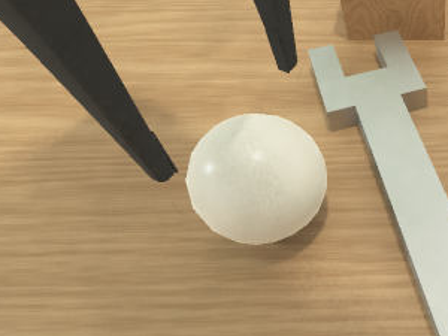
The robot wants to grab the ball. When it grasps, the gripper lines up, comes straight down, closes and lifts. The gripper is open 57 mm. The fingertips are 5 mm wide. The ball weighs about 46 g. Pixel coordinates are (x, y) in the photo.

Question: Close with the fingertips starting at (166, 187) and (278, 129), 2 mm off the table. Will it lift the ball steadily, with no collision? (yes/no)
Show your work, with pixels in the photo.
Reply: Way in: clear.
Between the pads: nothing. They close 17 mm to the side of it.
Answer: no
